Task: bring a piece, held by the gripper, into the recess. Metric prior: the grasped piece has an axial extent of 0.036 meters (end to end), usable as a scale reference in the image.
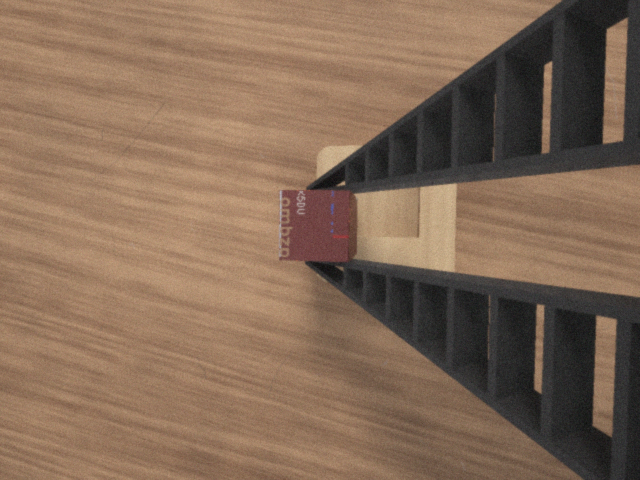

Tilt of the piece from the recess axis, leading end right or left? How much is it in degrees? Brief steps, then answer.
Leading end at (329, 225)
30 mm back along its center line: (317, 225)
If it were straight, that would be at (317, 225)
The difference has a component of 0.3 px left
At about 3.37 px/mm, that's 0.3 / 3.37 = 0.1 mm
Its top leans asin(0.1 / 30) = 0° that way
Answer: 0°
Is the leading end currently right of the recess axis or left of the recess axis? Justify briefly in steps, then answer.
Leading end at (329, 225), recess at (382, 200)
Gap along the axis ≈ 1.2 mm
Pushed straight in, it lands at (330, 225)
Its miss has a component of 51.9 px left
Scale that way ≈ 2.77 px/mm
Offset = 51.9 / 2.77 = 18.7 mm
Answer: left
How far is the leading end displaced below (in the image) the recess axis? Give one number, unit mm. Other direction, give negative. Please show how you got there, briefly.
Leading end at (329, 225), recess at (382, 200)
Gap along the axis ≈ 1.2 mm
Pushed straight in, it lands at (330, 225)
Its miss has a component of 25.4 px down in the image
Scale that way ≈ 2.76 px/mm
Offset = 25.4 / 2.76 = 9.2 mm
Answer: 9.2
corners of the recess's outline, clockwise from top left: (346, 163), (420, 163), (419, 237), (344, 236)
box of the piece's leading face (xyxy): [302, 198, 357, 253]
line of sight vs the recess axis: 4°
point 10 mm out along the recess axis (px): (382, 198)
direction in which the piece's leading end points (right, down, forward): [0.15, -0.03, 0.99]
